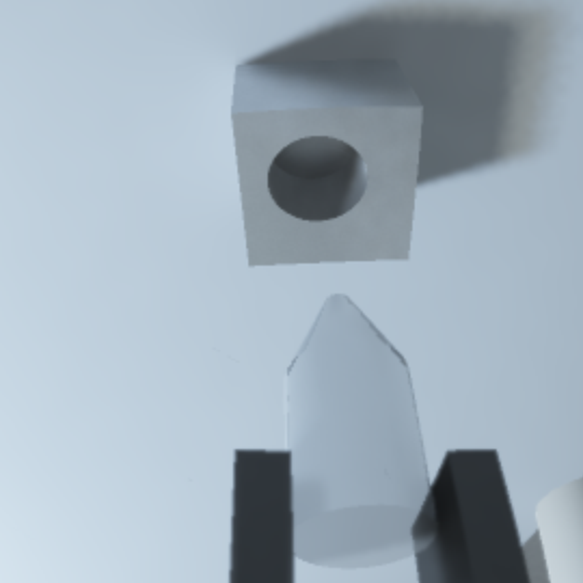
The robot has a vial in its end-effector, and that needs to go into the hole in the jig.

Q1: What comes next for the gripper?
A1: It's lined up and straight, so guide it straight in.
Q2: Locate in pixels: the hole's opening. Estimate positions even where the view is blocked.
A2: [317, 180]
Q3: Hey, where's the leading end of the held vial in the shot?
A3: [337, 303]
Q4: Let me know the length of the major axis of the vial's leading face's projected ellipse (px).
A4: 28
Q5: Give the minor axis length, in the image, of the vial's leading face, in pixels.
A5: 20
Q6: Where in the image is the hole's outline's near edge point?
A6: [310, 136]
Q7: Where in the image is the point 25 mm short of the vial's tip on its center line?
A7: [349, 402]
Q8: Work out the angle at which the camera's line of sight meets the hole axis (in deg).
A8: 31
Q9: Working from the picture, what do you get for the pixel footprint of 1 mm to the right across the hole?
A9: 3.8
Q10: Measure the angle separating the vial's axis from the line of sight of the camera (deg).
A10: 43
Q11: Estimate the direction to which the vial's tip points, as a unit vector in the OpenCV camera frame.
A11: [0.03, -0.75, 0.66]
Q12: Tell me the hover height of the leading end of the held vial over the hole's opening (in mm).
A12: 47.5
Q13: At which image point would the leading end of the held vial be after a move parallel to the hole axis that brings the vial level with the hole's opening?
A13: [320, 181]
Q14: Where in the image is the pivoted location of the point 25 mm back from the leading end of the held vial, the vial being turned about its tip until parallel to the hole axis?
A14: [349, 403]
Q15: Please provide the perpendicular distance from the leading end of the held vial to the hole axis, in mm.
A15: 0.6
